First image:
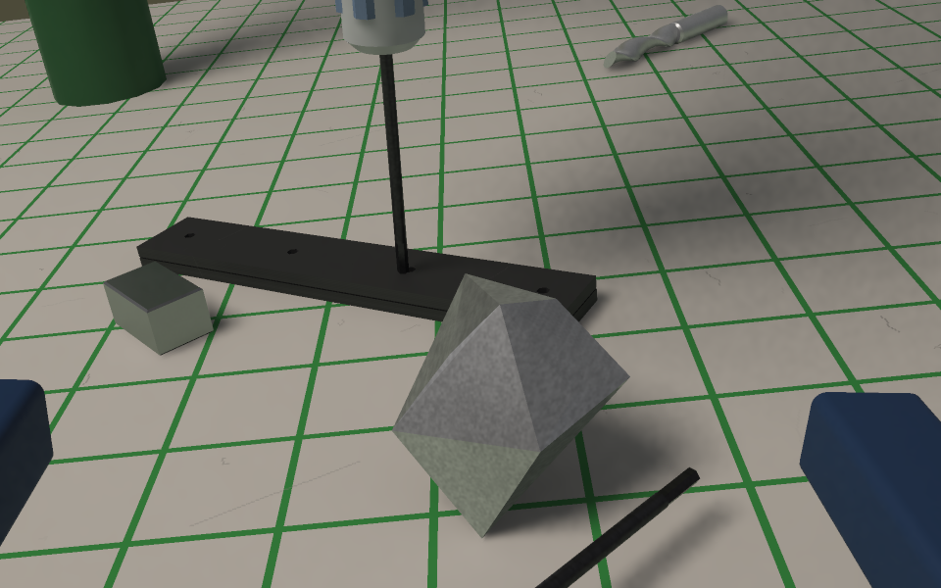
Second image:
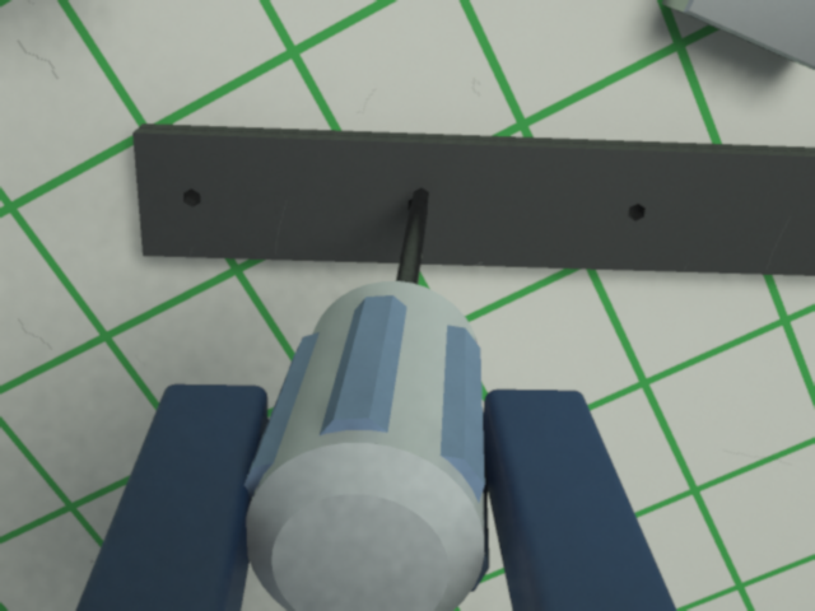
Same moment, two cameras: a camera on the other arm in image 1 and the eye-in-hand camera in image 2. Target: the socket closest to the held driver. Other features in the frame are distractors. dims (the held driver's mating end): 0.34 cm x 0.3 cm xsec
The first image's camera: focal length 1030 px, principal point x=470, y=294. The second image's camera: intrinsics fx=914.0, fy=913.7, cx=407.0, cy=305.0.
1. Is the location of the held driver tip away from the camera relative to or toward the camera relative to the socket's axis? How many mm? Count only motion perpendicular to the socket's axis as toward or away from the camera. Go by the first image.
1 mm toward

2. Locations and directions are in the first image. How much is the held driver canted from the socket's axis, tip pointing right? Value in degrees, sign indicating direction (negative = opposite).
-4

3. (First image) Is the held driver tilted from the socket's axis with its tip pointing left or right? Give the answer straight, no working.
left

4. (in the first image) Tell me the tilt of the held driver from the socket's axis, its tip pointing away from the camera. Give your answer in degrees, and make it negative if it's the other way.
3

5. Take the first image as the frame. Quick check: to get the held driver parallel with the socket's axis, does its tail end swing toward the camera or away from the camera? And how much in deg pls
3° away

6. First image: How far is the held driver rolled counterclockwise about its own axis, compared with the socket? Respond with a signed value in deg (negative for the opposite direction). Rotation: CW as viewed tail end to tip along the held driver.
0

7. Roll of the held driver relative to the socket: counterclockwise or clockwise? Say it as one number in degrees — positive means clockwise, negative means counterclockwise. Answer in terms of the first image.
0

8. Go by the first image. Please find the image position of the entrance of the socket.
x=409, y=269

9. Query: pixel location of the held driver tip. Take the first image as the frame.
x=403, y=271

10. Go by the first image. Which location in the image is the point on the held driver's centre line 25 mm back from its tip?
x=397, y=193

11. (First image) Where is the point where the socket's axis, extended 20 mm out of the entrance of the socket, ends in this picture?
x=399, y=206

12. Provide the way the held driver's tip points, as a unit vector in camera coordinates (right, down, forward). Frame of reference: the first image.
[0.04, 0.86, 0.51]

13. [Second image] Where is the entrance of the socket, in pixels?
x=416, y=205

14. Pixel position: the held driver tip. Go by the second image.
x=421, y=195

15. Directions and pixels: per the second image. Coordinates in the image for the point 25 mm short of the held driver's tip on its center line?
x=414, y=238

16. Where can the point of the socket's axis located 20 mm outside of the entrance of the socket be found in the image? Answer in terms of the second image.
x=419, y=240

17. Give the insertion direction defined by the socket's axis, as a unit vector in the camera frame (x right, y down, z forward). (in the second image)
[-0.02, -0.41, 0.91]

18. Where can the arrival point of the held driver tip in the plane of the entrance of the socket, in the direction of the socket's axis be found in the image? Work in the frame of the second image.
x=421, y=195

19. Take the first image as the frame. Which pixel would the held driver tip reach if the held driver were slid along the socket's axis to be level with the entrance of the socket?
x=403, y=272

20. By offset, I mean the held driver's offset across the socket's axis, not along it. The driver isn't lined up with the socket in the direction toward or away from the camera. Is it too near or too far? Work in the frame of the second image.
Too near
